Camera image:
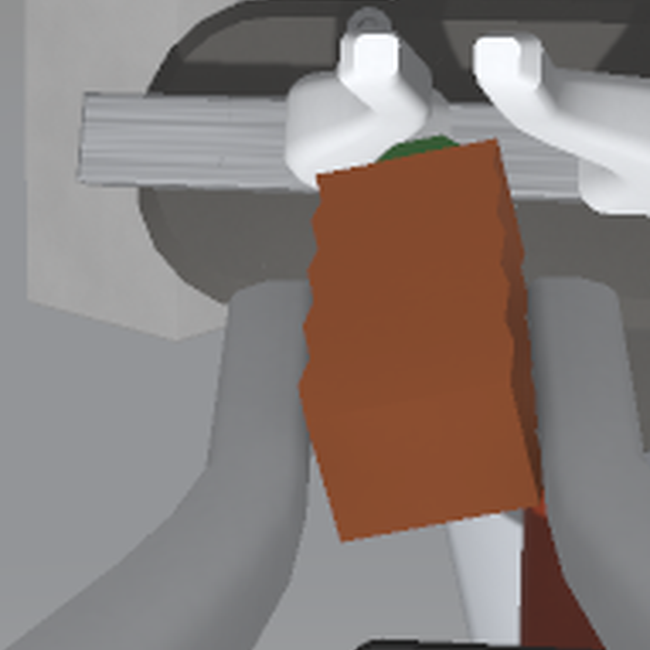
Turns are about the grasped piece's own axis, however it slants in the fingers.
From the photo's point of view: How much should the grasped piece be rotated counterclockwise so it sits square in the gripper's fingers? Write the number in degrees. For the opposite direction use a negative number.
-12
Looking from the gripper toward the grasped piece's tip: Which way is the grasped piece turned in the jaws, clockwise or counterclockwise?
Counterclockwise
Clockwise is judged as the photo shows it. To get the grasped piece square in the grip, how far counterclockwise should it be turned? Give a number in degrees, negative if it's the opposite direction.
-12
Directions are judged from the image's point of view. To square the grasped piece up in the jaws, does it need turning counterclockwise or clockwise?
Clockwise
